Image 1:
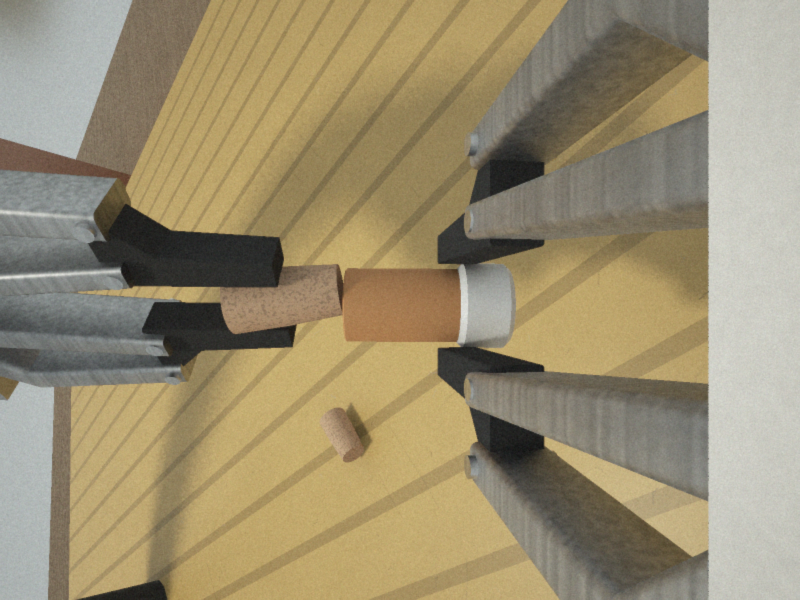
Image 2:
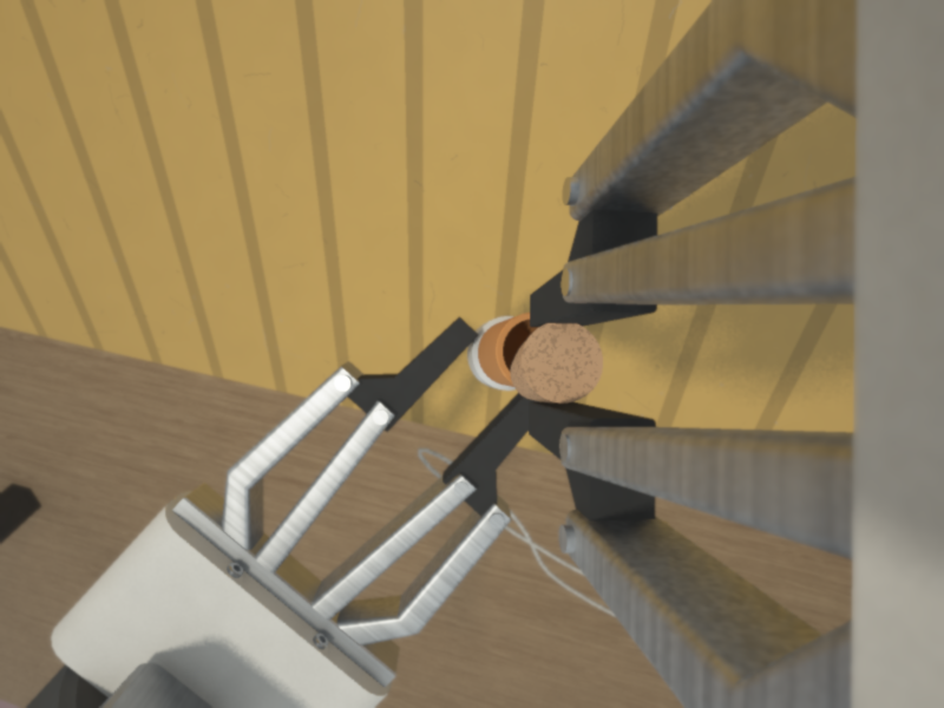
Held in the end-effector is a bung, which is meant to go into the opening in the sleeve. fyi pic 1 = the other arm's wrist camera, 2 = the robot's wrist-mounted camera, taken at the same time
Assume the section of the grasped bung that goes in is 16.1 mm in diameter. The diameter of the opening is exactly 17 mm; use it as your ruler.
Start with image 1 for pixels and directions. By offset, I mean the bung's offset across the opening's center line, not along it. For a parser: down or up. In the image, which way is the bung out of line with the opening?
up

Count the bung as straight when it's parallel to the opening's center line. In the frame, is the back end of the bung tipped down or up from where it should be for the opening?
down

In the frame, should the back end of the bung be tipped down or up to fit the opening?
up

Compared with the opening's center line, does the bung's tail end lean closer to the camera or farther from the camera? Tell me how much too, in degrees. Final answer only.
Farther, 1 deg

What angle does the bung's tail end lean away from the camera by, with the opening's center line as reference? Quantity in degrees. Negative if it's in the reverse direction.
1

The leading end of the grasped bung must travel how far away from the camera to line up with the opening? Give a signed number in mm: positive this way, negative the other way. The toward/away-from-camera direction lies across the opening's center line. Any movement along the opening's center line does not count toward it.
3.9

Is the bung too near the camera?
Yes
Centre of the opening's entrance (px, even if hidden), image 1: (346, 304)
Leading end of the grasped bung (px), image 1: (341, 289)
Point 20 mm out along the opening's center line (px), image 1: (274, 304)
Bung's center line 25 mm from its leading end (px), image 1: (249, 300)
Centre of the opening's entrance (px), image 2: (534, 351)
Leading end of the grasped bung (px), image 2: (537, 373)
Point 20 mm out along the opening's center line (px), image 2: (557, 349)
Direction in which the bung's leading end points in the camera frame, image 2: [-0.07, 0.10, 0.99]
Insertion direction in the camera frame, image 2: [-0.15, 0.00, 0.99]
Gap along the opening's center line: 1.0 mm
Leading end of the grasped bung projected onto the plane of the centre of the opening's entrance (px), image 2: (536, 373)
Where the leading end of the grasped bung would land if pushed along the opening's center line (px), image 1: (344, 289)

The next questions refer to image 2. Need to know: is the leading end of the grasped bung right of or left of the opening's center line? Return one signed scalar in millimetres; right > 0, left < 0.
0.4
